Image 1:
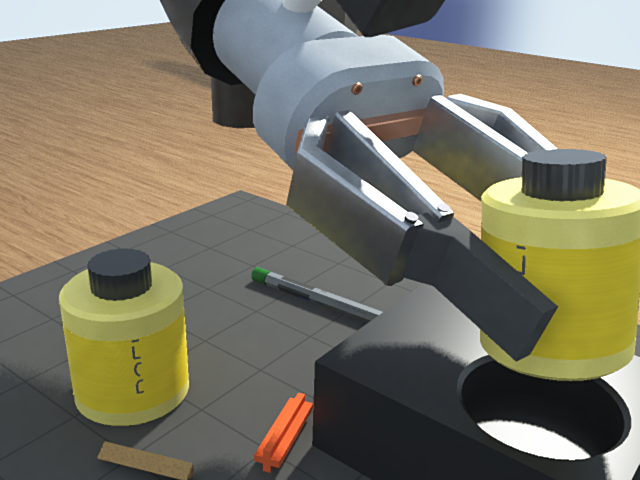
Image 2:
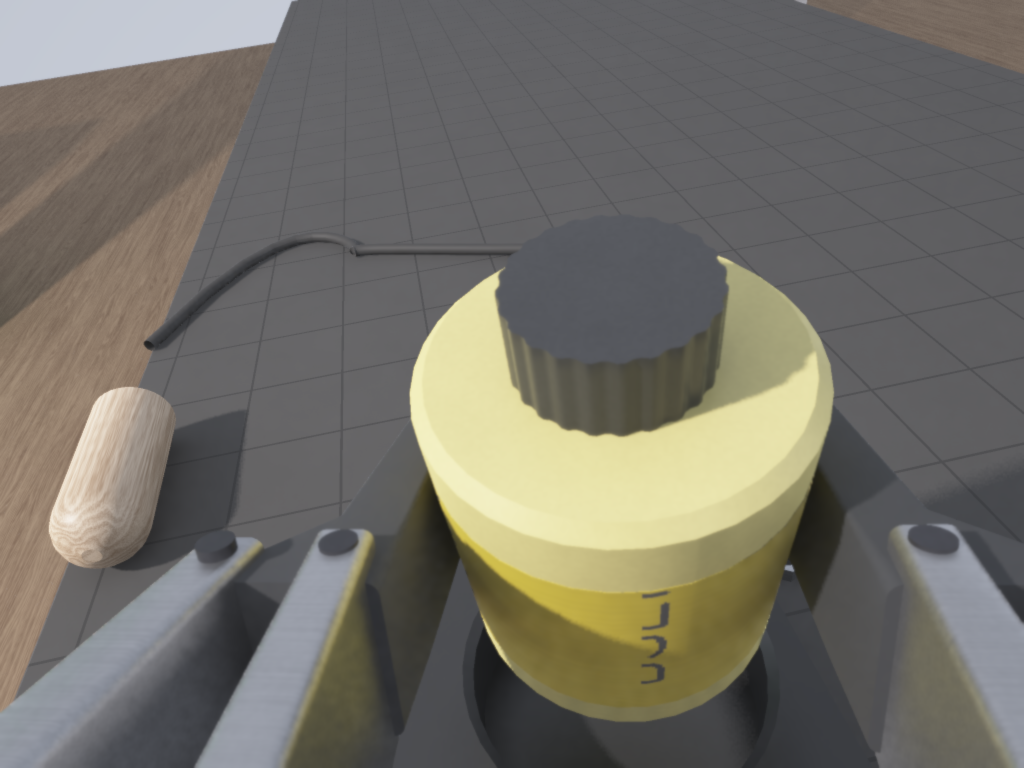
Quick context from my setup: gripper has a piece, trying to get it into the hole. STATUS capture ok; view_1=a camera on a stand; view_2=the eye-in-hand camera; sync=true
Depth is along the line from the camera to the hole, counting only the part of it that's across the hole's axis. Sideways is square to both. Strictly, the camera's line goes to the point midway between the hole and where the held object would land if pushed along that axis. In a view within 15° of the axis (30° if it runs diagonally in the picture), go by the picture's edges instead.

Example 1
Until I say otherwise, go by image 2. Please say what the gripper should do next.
Tilt the piece's upper end 9° away from the camera, pivoting on its lower end. Then push it straight in.
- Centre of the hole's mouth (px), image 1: (541, 399)
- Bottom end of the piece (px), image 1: (554, 346)
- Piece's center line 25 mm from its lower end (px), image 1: (557, 282)
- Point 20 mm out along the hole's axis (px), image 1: (550, 355)
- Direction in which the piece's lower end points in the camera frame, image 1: [0.06, 0.95, 0.30]
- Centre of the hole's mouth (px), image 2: (615, 656)
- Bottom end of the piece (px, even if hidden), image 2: (619, 575)
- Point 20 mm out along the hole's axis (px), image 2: (613, 598)
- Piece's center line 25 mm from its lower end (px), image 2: (616, 500)
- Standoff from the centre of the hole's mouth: 25 mm
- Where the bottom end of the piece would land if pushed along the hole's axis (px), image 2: (621, 650)
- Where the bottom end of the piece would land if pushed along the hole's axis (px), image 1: (542, 402)
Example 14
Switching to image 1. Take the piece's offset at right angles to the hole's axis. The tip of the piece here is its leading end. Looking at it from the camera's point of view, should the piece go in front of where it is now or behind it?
behind
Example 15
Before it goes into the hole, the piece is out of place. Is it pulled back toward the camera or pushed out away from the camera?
Pulled back
